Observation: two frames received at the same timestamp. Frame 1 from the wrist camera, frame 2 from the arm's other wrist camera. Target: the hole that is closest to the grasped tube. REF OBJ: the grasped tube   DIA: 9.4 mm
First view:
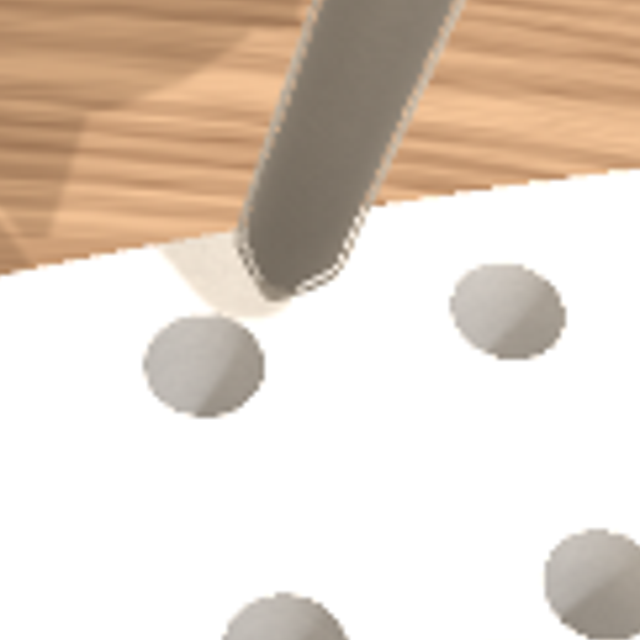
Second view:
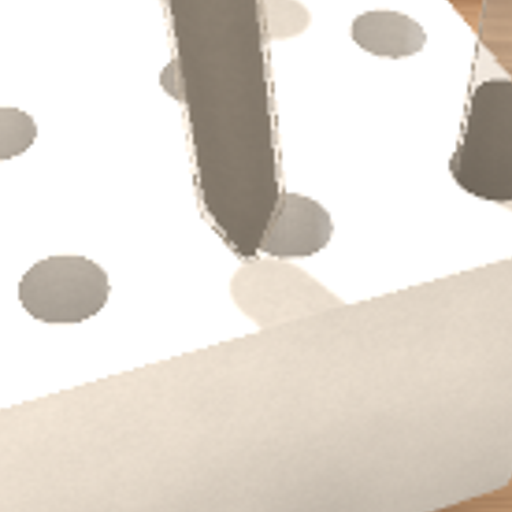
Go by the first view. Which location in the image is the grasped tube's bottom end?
(274, 290)
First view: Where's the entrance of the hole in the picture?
(204, 364)
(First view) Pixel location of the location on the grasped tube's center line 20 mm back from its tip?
(321, 166)
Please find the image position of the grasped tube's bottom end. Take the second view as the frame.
(248, 255)
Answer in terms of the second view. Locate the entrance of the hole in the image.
(288, 224)
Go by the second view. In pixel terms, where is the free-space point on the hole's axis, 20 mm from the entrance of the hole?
(298, 95)
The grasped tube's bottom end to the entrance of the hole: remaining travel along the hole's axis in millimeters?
2 mm
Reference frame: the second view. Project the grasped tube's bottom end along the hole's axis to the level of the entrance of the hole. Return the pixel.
(247, 269)
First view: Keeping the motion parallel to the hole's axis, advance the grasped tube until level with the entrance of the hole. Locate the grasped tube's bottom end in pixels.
(272, 305)
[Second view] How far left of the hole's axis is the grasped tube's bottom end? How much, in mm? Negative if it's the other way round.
4
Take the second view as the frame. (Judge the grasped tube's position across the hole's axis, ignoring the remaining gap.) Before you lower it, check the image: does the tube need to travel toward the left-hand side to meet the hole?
No
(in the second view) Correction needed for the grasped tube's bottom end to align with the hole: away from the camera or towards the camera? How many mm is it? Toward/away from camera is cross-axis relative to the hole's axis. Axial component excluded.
7 mm away
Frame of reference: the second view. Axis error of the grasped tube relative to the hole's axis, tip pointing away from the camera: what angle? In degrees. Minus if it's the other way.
-2
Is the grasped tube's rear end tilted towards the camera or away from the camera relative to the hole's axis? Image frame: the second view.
Away
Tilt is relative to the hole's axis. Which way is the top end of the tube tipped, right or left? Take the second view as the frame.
It's tipped left.
